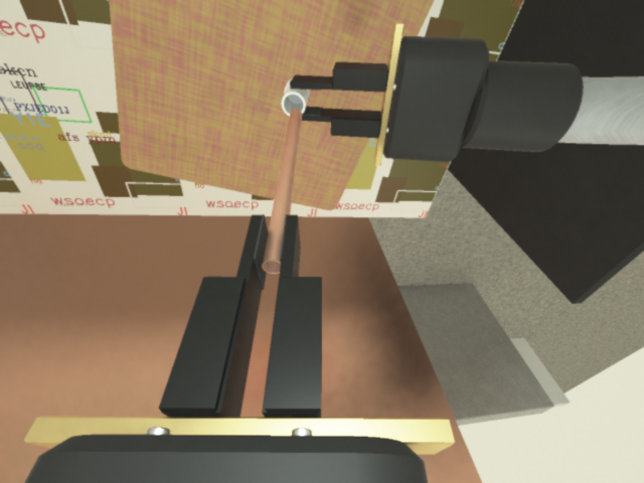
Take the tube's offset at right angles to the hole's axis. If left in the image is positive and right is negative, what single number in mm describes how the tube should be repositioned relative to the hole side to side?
+4 mm
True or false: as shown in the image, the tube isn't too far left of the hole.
True
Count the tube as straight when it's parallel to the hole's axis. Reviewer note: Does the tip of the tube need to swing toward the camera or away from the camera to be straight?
The tip needs to swing 4° away from the camera.
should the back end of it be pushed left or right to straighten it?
left
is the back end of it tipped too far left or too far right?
right
